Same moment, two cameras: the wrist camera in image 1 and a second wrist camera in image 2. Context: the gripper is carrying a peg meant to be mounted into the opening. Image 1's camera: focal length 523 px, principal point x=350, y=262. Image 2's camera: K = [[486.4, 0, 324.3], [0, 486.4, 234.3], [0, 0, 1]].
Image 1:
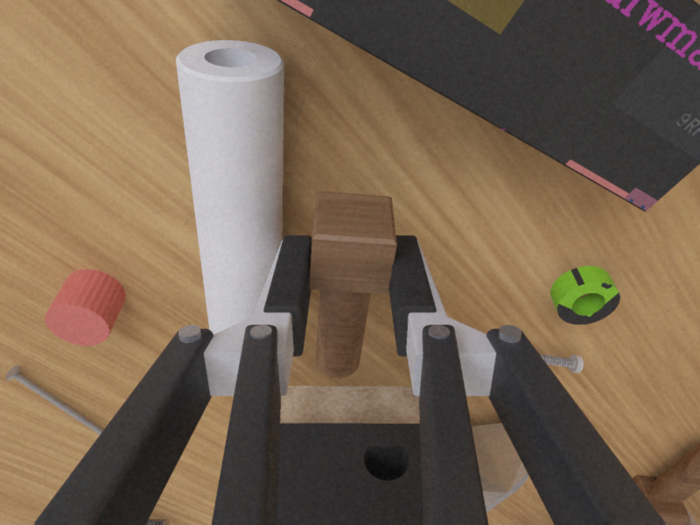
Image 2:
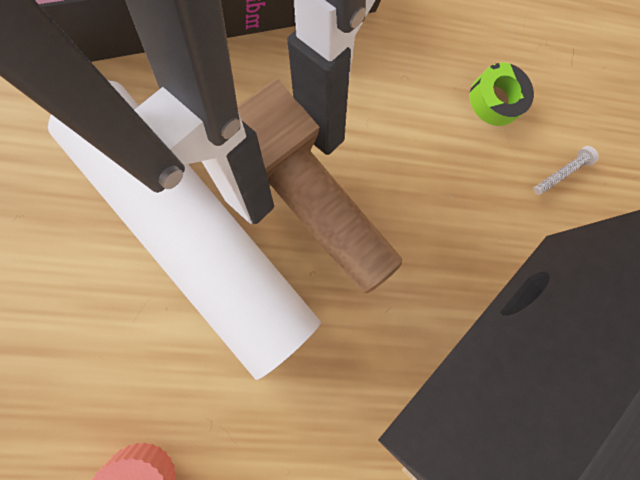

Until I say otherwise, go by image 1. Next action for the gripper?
Tilt the peg's back end 5° to the left, pivoting on its tip. Shift the peg 19 mm to the right and 22 mm toward the viewer. Then guide it straight in.
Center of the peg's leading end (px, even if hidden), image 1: x=337, y=361
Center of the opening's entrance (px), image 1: x=386, y=458
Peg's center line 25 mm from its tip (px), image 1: x=342, y=313
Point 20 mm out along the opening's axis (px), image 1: x=389, y=428
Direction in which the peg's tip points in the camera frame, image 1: [-0.09, 0.75, 0.65]
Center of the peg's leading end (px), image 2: x=384, y=278
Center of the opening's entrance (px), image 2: x=524, y=293
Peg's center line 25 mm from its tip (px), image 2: x=330, y=215
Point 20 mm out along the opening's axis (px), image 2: x=470, y=240
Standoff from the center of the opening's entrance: 27 mm
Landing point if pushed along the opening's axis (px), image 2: x=446, y=340
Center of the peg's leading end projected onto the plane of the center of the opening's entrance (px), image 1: x=338, y=404
